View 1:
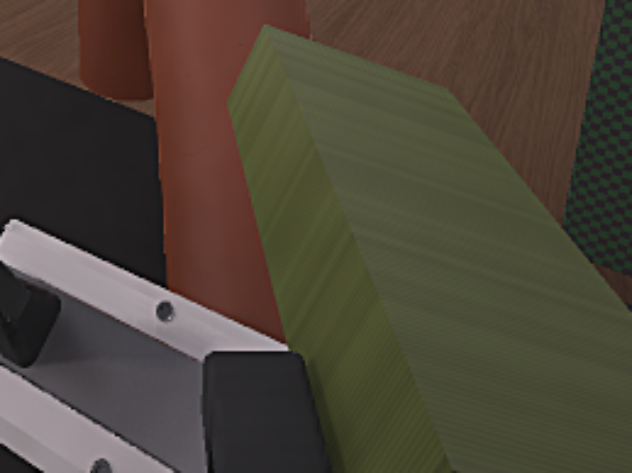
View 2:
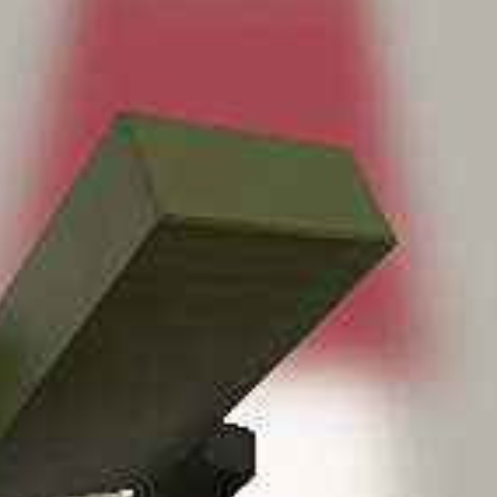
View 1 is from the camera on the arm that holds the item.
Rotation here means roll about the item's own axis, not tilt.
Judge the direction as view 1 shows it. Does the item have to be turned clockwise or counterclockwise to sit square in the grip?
counterclockwise
